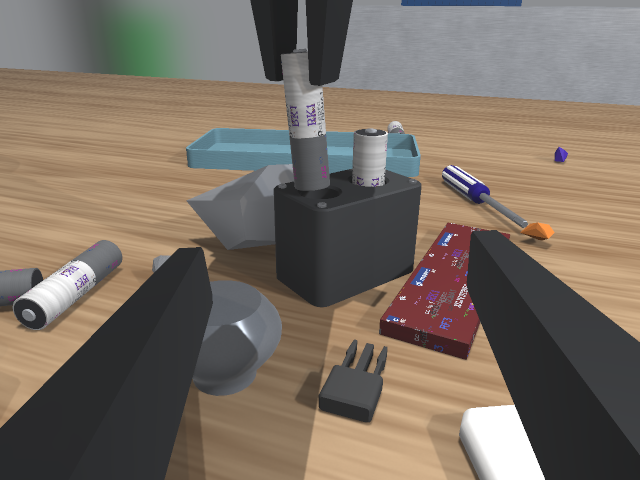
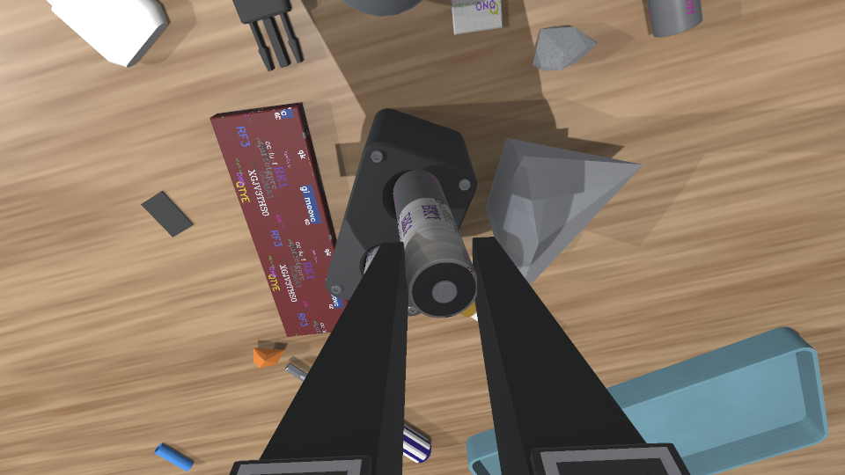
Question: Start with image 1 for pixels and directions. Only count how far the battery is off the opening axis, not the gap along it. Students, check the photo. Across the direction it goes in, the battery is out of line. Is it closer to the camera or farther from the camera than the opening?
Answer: Closer
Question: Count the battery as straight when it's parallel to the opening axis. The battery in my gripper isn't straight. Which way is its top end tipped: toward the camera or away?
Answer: Away from the camera.
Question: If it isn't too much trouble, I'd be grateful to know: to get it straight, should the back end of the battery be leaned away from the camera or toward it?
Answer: Toward
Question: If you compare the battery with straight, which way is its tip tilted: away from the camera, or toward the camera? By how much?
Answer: Toward the camera, 3.0 degrees
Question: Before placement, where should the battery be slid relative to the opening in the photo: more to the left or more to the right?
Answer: It should be slid more to the right.
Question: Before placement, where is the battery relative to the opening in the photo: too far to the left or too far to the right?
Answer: It's too far to the left.
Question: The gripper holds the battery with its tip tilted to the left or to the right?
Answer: The tip is tilted to the right.
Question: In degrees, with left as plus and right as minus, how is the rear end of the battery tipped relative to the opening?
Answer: +5.3°
